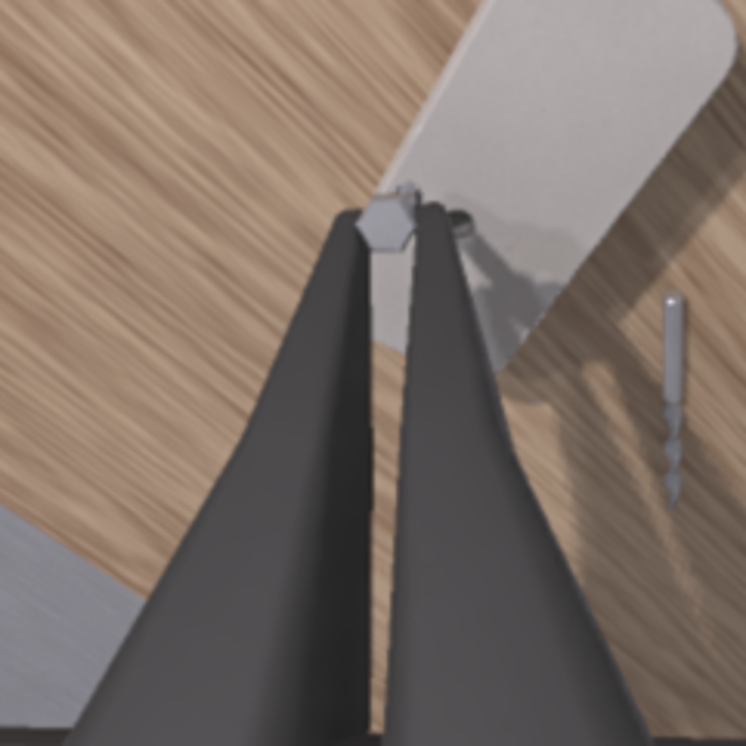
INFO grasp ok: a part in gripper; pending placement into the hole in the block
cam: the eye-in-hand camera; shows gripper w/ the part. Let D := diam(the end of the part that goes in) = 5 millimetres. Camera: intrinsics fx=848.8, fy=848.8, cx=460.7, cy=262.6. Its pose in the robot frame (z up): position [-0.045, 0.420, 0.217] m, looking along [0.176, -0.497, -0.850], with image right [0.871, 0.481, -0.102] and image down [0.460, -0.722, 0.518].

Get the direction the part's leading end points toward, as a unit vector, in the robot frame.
[0.11, -0.24, -0.96]

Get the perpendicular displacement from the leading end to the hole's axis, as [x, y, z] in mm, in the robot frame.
[11.8, -6.4, 0.0]

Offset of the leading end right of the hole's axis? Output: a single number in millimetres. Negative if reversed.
-9.9

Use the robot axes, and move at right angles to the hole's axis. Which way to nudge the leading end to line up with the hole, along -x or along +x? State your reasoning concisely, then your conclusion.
Move right ≈ 9.9 mm, along [0.97, 0.25, 0.00]
Move farther from the camera ≈ 9.1 mm, along [0.25, -0.97, 0.00]
x: 9.9 × 0.97 + 9.1 × 0.25 = 11.9 mm
Final answer: +x

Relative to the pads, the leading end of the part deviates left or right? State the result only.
left

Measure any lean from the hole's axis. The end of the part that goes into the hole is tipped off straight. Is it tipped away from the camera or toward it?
away

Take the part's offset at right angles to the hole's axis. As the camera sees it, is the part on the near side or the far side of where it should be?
the near side

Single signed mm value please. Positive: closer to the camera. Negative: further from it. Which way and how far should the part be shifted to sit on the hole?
-9.1

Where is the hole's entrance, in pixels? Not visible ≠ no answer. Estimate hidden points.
(458, 226)

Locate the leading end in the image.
(408, 195)

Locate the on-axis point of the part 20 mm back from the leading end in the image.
(389, 222)

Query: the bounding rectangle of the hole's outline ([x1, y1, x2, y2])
[441, 211, 474, 240]

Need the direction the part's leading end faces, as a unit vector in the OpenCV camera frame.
[0.08, -0.27, 0.96]

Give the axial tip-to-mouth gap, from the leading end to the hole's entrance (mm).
10.6 mm

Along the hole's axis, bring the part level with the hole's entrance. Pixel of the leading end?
(417, 168)
